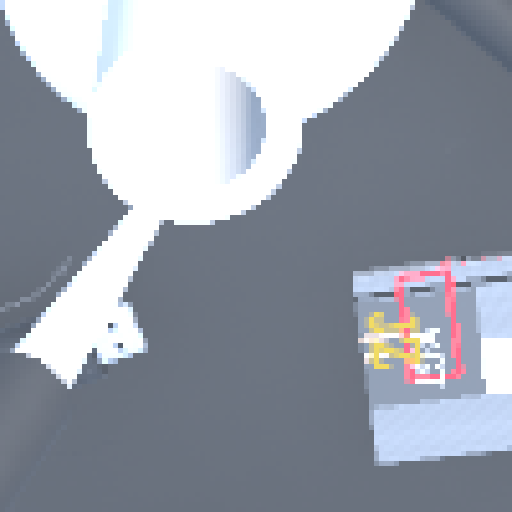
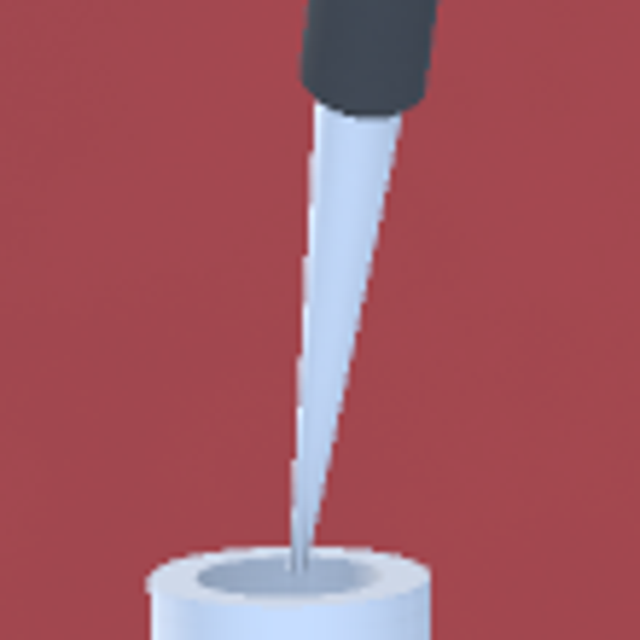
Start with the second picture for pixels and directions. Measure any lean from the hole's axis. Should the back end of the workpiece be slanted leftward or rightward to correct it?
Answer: It should be slanted leftward.

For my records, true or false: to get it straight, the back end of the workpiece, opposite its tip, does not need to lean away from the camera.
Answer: False

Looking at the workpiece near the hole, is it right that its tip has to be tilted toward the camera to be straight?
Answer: Yes
